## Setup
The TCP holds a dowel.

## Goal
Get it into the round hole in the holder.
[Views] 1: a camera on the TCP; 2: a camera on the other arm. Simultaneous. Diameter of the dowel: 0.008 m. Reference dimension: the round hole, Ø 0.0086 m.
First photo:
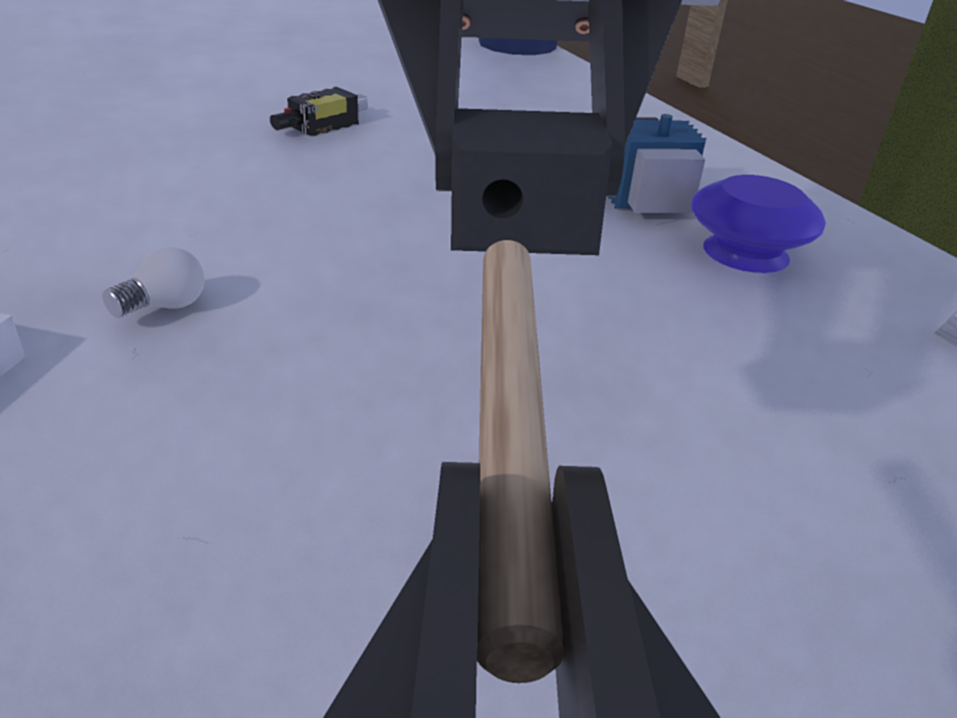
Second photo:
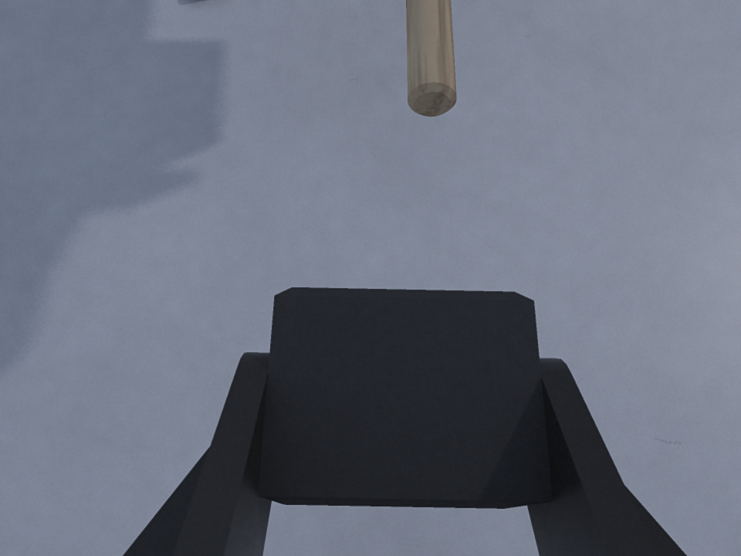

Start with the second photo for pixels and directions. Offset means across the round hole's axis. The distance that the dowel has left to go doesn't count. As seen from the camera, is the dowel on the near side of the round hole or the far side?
near
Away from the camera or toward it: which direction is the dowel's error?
Toward the camera.
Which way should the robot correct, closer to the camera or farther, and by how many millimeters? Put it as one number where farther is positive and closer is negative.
+2.5 mm
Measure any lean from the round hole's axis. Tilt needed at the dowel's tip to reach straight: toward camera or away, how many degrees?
Away, 3°
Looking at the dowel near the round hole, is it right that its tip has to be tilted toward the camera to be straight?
No
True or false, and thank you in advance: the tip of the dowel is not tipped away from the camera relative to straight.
True
